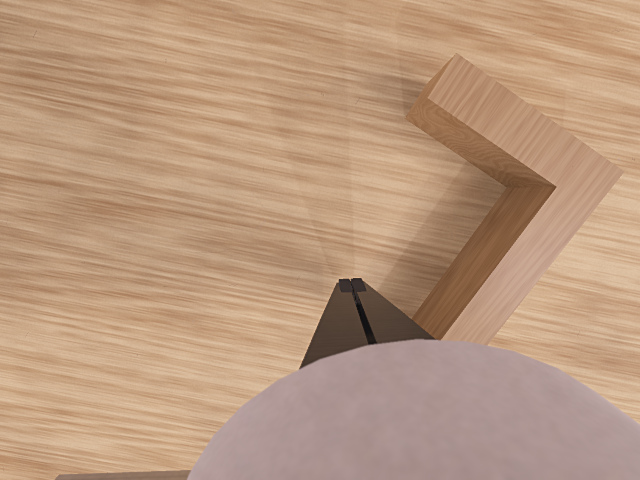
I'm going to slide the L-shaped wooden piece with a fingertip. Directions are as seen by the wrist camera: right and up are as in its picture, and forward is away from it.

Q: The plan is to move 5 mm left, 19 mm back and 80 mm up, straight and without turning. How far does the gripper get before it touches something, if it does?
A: All the way

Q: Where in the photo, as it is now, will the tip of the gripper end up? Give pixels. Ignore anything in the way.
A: [342, 113]

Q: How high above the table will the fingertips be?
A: 20 mm

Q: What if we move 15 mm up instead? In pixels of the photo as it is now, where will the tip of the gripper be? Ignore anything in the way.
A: [350, 267]
